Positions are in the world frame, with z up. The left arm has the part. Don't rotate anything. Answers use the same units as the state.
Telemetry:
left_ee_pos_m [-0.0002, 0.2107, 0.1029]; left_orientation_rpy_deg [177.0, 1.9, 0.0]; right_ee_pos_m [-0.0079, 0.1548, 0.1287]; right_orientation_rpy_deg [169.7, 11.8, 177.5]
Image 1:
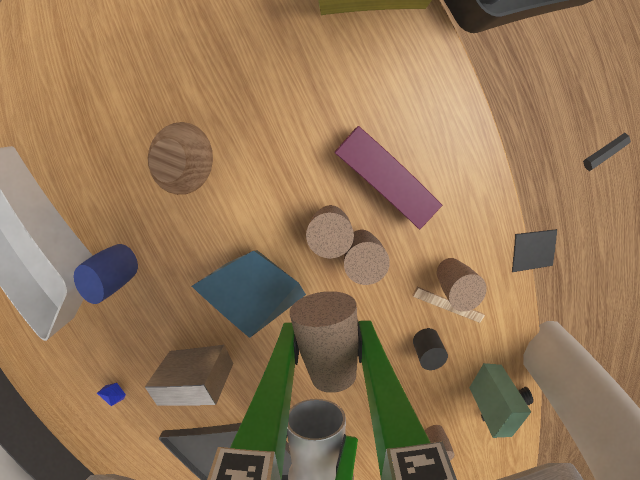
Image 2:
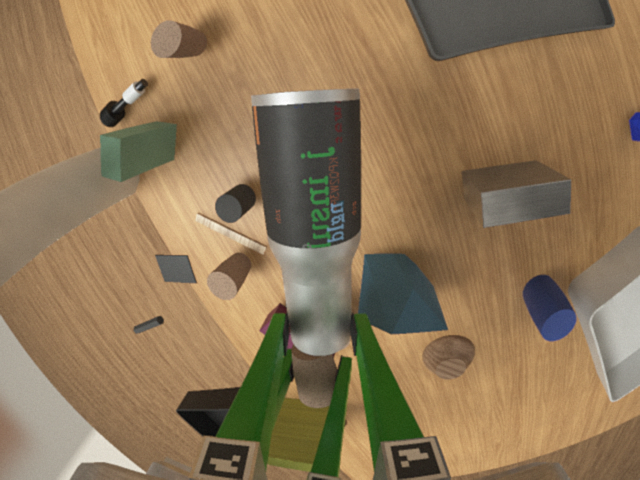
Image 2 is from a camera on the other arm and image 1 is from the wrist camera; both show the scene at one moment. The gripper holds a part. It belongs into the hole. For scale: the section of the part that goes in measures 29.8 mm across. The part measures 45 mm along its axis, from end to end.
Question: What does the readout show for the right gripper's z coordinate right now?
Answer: 0.1287 m
